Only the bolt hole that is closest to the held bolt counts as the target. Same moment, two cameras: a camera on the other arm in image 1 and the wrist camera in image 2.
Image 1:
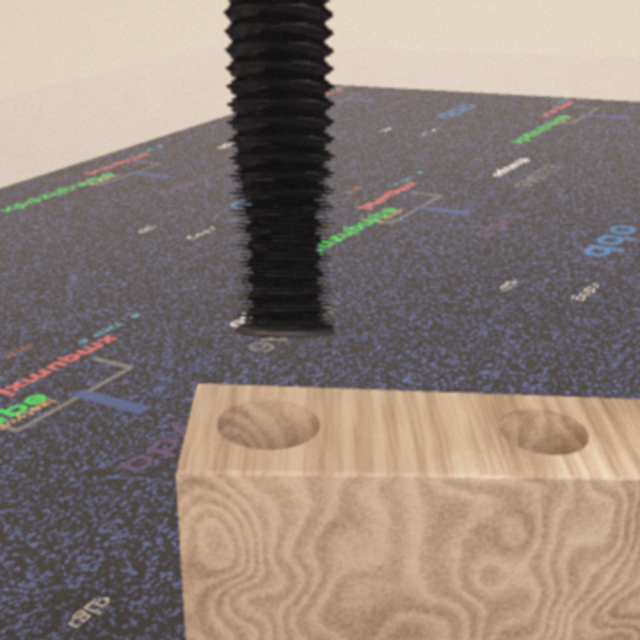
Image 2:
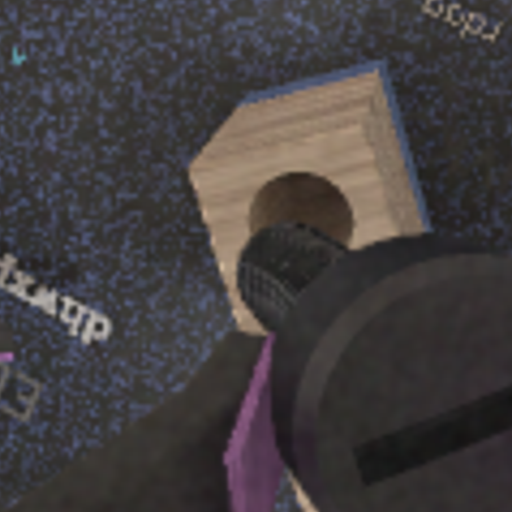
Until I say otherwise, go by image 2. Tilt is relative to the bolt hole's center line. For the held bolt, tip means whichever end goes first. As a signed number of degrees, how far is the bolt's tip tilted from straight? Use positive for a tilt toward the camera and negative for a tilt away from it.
-13.7°
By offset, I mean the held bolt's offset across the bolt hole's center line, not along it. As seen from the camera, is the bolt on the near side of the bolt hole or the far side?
far
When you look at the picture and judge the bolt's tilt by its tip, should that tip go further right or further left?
The tip should go further right.
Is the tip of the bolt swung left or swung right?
It's swung left.
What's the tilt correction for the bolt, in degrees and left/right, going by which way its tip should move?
14.9° right
